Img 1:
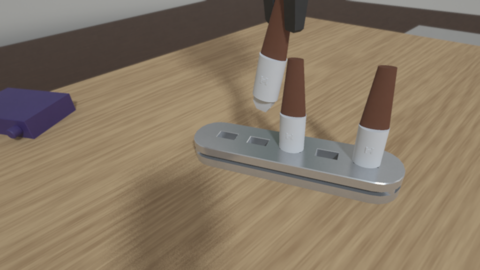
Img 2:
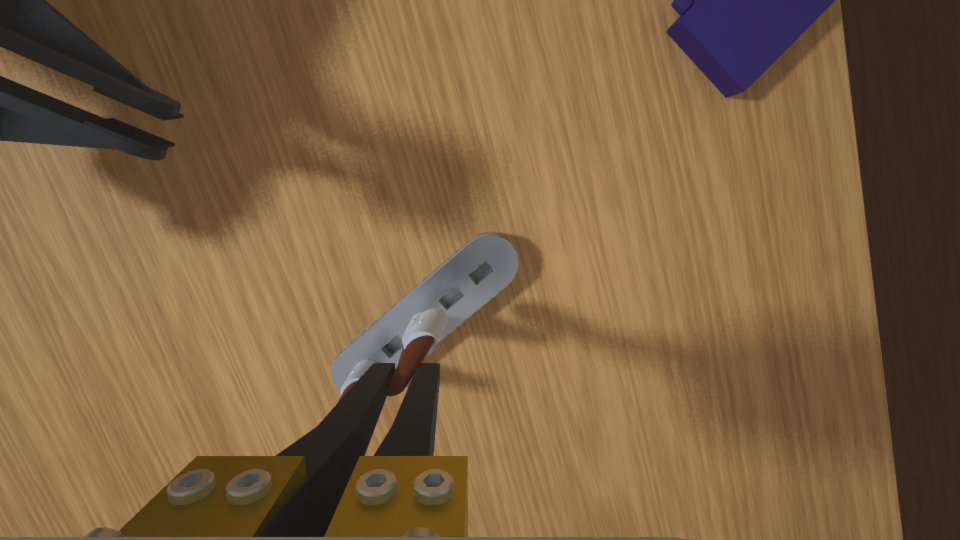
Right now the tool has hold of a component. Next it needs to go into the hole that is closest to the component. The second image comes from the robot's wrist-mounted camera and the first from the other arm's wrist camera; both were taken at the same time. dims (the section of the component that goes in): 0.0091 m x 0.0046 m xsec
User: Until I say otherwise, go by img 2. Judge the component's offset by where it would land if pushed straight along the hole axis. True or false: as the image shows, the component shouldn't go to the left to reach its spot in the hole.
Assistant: True
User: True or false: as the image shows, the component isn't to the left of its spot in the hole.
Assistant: False
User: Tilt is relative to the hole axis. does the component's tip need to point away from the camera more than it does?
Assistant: yes
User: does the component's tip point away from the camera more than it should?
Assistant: no
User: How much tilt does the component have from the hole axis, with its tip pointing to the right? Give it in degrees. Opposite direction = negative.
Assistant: 5
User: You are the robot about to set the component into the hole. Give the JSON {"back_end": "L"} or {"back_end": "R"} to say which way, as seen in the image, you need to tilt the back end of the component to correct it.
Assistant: {"back_end": "R"}
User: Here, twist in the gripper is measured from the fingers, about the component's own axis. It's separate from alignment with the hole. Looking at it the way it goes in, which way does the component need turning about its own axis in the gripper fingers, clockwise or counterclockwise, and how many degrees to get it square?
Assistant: 32° clockwise
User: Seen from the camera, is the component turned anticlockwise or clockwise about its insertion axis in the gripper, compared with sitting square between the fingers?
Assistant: Anticlockwise
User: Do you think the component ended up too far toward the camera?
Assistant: No
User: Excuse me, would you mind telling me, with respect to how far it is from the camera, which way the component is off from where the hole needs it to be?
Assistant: Too far from the camera
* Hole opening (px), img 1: (258, 140)
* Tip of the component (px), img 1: (262, 109)
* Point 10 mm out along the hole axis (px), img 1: (257, 125)
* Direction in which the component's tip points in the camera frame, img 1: [-0.13, 0.79, 0.60]
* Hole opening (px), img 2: (451, 298)
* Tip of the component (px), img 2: (437, 312)
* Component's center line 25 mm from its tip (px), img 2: (421, 342)
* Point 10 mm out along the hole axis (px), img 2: (449, 304)
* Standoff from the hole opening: 21.1 mm
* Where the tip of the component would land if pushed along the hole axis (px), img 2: (441, 299)
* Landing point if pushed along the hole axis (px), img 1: (262, 144)
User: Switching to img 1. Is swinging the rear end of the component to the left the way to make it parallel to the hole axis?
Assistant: Yes
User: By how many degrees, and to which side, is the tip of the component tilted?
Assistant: 11° to the left
